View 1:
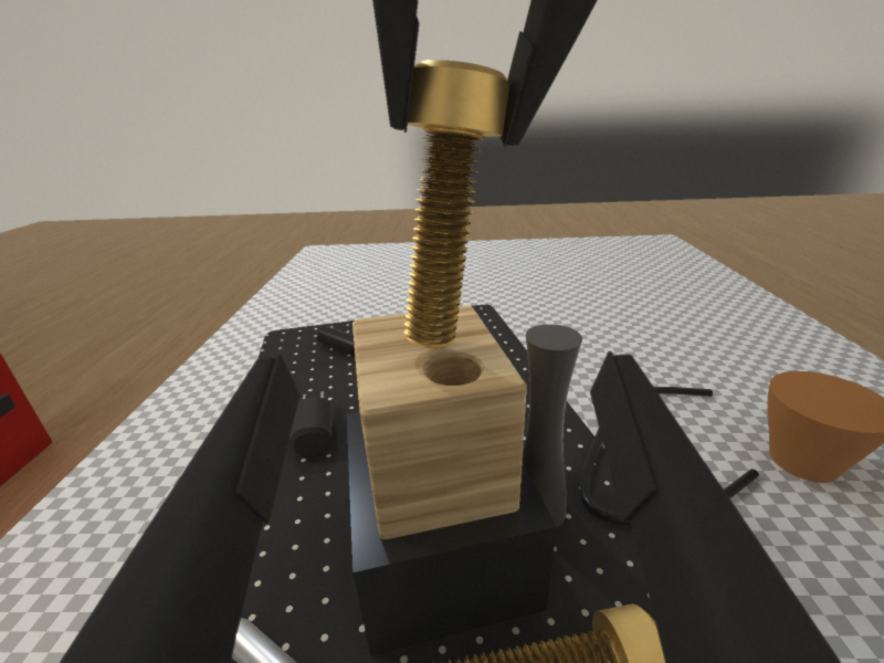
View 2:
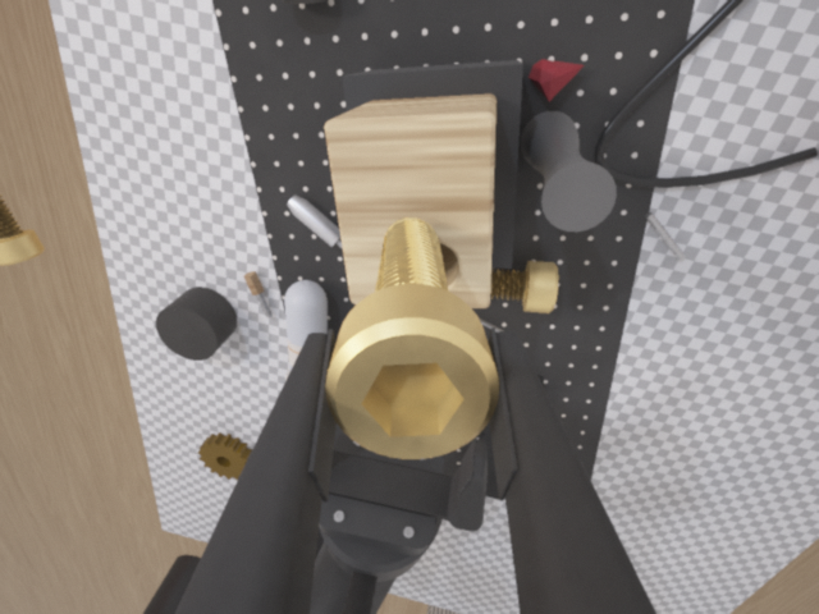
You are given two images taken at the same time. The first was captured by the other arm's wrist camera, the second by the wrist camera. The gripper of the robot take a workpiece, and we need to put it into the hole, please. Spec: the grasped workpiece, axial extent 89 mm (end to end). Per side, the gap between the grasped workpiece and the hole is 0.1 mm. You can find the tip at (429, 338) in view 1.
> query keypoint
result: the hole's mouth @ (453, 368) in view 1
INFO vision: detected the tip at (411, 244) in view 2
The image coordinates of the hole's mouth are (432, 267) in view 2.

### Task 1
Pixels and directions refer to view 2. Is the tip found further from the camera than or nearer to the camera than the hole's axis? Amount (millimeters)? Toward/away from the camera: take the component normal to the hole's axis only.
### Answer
Nearer, 9.3 mm
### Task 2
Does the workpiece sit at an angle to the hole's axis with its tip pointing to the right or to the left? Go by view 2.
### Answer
Left
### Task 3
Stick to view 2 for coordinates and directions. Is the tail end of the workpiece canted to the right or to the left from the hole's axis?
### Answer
Right
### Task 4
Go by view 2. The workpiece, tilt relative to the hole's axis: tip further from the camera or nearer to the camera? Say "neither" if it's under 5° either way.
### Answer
Further
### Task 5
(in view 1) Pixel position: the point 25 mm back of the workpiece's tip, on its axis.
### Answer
(436, 274)
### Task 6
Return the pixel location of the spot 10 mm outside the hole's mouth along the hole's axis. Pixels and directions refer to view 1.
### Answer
(453, 343)
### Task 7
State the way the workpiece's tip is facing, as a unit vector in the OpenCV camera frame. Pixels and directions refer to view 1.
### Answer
[-0.12, 0.93, 0.36]
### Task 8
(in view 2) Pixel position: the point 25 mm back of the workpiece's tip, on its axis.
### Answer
(411, 269)
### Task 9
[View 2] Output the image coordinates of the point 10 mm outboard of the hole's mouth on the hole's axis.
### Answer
(428, 279)
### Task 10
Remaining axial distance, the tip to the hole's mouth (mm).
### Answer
6.7 mm
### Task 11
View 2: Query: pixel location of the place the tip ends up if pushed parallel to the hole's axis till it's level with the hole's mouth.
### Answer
(414, 237)
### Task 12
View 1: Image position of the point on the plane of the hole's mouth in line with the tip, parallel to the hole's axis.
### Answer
(430, 353)
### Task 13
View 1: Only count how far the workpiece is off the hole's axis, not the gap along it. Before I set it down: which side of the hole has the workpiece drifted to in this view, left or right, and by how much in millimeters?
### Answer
Left, 8.5 millimeters
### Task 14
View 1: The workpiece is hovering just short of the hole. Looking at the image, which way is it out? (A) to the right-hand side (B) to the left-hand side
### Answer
B
